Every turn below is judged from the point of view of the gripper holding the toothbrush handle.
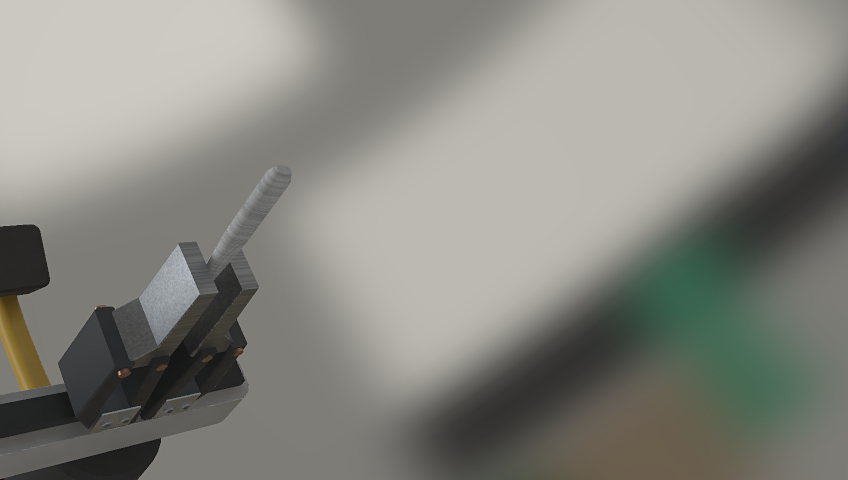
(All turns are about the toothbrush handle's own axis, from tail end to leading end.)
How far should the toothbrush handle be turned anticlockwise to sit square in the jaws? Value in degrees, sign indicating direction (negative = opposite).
-12
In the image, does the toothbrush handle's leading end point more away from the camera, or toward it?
toward
